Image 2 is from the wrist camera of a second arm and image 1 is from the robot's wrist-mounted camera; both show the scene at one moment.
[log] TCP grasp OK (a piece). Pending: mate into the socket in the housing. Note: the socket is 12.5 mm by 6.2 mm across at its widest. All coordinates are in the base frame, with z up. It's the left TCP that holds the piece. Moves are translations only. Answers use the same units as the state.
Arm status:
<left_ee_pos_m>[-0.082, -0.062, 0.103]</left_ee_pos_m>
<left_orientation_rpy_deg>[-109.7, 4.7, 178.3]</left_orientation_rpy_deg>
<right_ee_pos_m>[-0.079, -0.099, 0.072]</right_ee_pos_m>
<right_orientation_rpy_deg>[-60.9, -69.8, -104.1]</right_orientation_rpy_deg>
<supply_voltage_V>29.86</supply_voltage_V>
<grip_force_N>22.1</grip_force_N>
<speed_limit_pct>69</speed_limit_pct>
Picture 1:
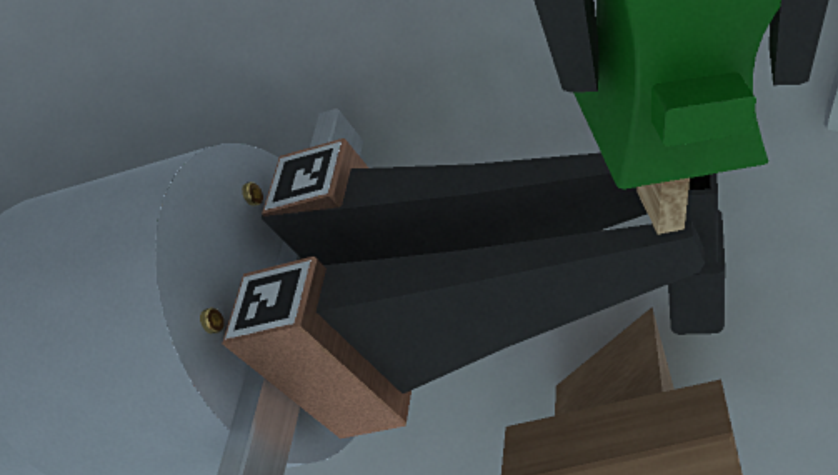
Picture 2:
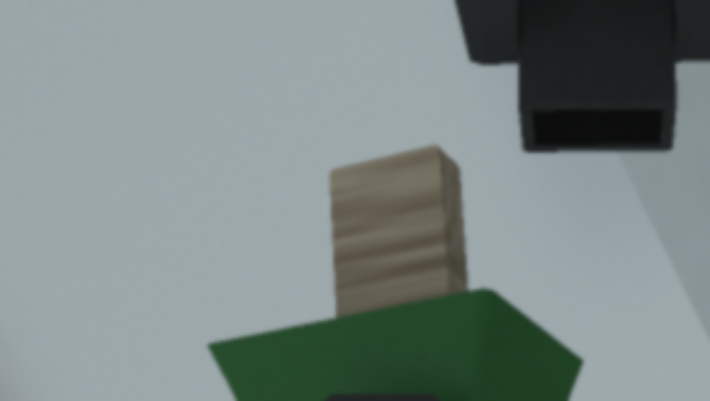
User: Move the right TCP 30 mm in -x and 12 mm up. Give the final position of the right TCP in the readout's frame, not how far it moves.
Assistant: [-0.109, -0.099, 0.084]
